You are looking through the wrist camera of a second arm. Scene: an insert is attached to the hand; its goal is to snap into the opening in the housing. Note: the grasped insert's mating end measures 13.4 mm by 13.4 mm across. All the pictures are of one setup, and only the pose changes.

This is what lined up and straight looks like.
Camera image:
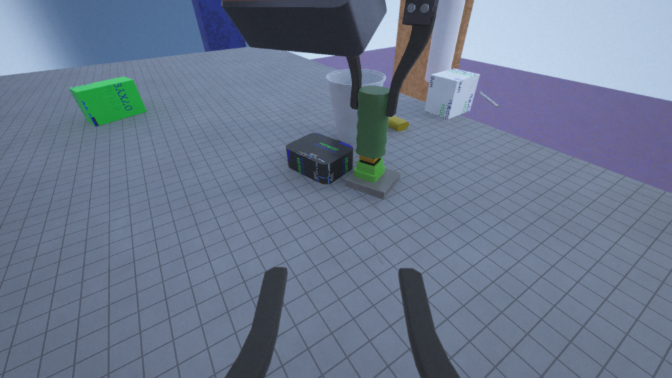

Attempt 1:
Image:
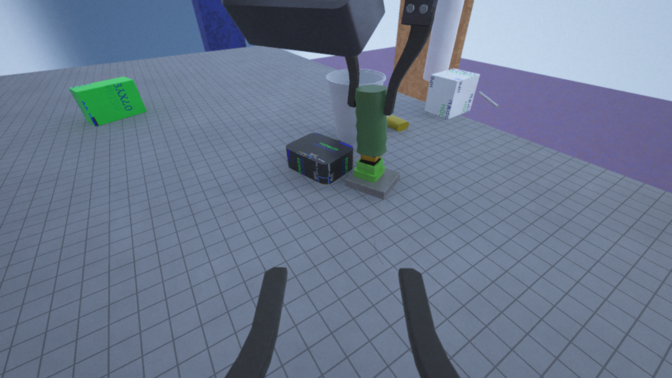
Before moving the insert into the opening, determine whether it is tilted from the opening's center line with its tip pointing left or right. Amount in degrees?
4 deg right
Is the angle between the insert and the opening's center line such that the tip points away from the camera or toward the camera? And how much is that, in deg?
2 deg toward
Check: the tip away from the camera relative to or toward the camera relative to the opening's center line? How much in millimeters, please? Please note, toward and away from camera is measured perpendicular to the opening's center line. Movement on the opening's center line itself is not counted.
1 mm away
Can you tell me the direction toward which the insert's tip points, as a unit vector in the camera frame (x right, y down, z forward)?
[0.07, 0.83, 0.56]
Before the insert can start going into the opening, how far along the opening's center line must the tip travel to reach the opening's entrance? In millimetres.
2 mm

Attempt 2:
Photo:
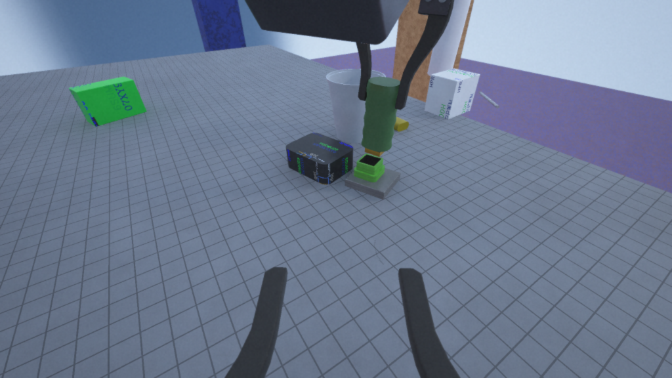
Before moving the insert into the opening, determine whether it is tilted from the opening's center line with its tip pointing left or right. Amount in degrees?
2 deg left
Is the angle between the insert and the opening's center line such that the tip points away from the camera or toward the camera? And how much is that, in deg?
1 deg away
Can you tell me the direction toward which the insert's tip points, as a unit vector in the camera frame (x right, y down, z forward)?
[-0.03, 0.79, 0.62]
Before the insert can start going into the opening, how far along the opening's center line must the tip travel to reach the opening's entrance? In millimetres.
8 mm

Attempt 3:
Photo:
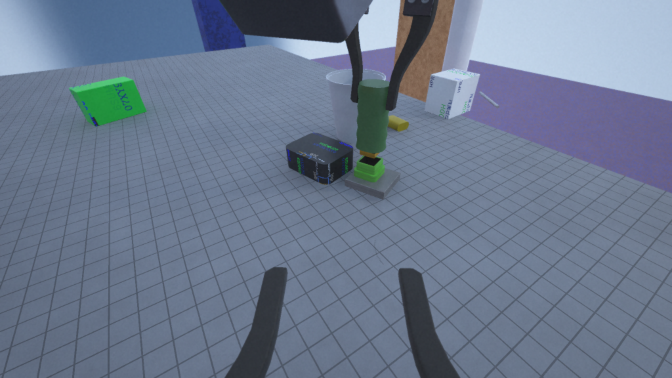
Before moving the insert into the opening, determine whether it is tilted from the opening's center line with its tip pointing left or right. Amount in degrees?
0 deg
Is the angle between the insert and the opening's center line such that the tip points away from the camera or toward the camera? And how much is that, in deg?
0 deg
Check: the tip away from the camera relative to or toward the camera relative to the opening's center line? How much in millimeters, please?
0 mm
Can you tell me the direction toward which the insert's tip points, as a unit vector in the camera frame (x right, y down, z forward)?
[0.01, 0.80, 0.59]
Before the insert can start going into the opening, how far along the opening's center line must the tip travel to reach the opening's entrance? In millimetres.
7 mm

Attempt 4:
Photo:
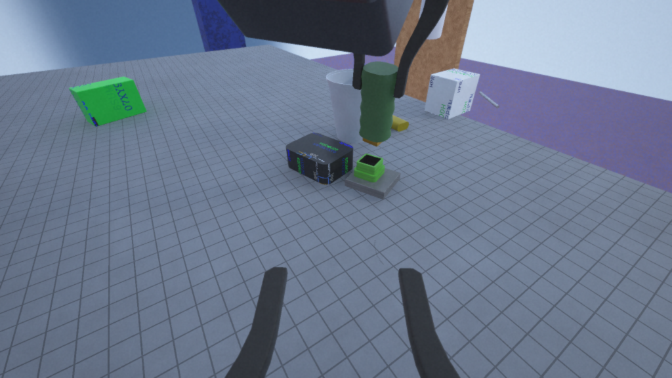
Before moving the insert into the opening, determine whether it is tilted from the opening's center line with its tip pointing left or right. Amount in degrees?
1 deg left
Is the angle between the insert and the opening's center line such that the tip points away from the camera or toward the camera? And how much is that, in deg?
9 deg away
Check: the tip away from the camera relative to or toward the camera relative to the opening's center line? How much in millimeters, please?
3 mm toward
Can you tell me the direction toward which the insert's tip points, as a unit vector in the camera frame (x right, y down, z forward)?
[0.02, 0.70, 0.71]
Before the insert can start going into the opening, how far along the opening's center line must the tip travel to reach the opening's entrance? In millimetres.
20 mm

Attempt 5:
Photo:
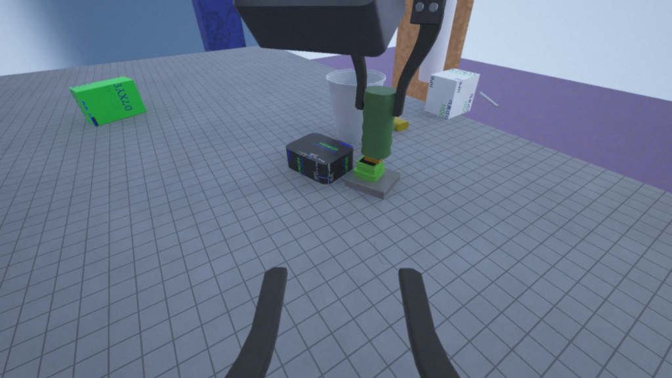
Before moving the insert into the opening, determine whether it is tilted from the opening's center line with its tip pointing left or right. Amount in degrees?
0 deg
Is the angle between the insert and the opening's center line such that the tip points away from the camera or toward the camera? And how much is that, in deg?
0 deg
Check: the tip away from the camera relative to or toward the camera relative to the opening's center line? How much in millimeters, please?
2 mm toward
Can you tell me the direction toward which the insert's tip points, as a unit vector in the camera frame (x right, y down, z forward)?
[0.01, 0.80, 0.59]
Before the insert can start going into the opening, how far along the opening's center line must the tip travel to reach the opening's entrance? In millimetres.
3 mm
